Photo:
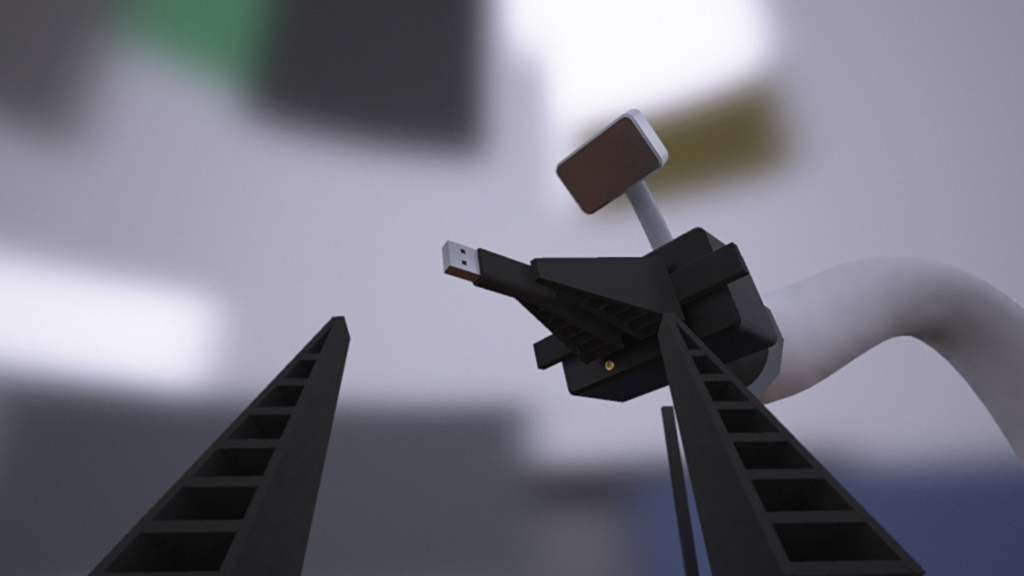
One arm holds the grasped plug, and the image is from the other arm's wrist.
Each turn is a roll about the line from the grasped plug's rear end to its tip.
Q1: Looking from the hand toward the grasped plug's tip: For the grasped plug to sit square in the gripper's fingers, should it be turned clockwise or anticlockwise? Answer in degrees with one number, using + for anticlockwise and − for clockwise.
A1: +7
